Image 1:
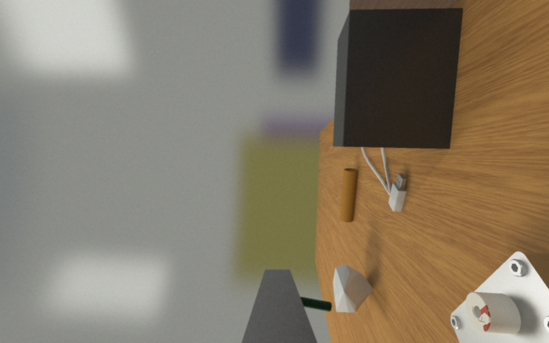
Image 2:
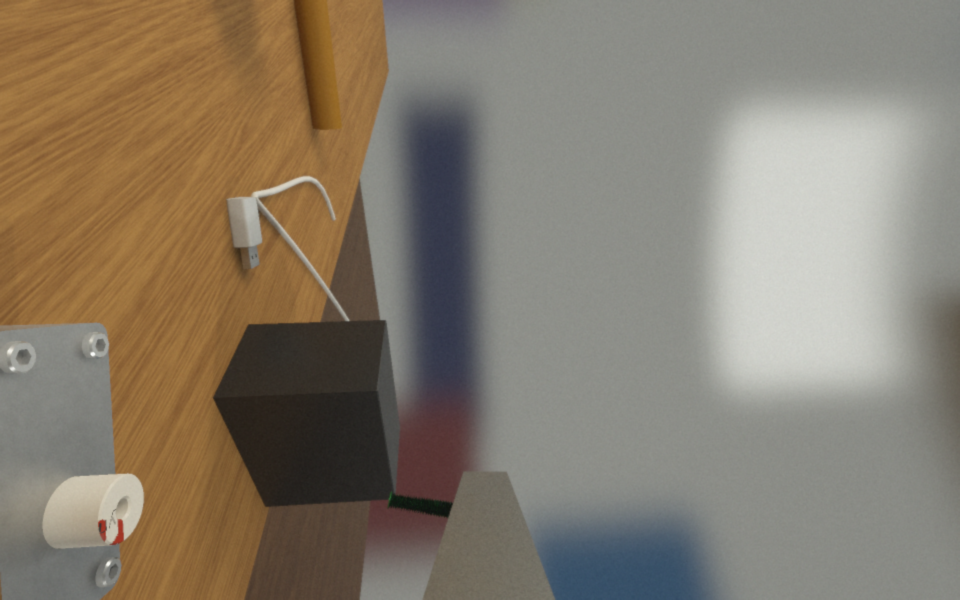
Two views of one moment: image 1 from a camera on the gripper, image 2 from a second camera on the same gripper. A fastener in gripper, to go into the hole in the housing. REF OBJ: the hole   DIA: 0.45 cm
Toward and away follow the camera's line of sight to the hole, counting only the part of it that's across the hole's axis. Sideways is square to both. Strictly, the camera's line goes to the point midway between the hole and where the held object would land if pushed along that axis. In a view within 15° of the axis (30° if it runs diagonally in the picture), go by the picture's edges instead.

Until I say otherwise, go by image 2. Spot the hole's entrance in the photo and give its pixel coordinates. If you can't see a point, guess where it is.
(123, 508)

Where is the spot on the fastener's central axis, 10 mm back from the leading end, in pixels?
(431, 507)

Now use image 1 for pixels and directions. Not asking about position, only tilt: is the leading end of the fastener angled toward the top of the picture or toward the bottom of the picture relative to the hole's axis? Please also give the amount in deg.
6° down

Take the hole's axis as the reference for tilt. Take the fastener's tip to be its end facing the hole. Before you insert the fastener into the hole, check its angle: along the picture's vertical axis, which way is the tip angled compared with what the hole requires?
Down

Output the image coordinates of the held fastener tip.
(330, 306)

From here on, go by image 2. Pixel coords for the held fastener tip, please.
(388, 500)

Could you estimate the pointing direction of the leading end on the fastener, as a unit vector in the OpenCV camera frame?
[-0.98, -0.20, -0.10]

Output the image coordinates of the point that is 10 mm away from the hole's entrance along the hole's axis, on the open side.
(169, 505)

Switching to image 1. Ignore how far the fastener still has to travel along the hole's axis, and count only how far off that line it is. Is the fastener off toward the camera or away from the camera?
toward the camera

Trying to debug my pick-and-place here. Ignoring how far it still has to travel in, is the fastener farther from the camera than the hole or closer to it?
Closer

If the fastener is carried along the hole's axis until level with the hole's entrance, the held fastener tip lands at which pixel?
(480, 316)

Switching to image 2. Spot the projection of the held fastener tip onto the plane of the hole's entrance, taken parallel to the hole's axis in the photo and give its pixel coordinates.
(116, 516)

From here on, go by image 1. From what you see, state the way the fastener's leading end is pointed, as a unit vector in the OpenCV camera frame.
[0.98, 0.21, 0.07]

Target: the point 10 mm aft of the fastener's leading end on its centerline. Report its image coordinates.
(307, 302)

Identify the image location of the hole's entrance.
(476, 311)

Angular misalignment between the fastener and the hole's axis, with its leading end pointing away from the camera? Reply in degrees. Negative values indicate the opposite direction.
12

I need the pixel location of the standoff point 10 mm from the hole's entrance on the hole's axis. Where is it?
(451, 309)

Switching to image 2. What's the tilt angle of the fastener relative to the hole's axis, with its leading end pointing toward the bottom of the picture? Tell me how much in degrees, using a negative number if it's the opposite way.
-12

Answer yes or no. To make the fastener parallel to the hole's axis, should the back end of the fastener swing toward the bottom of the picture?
no
